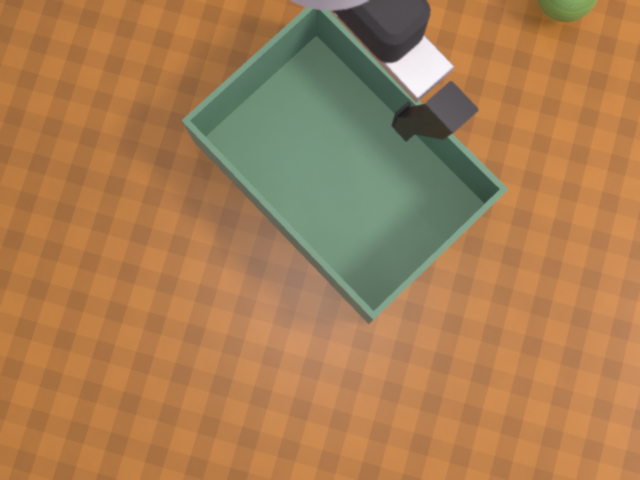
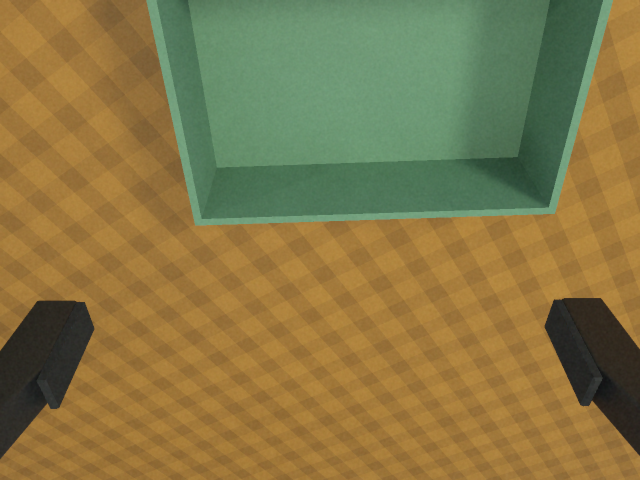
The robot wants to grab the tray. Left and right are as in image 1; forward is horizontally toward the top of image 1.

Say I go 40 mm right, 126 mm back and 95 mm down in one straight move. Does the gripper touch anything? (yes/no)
no
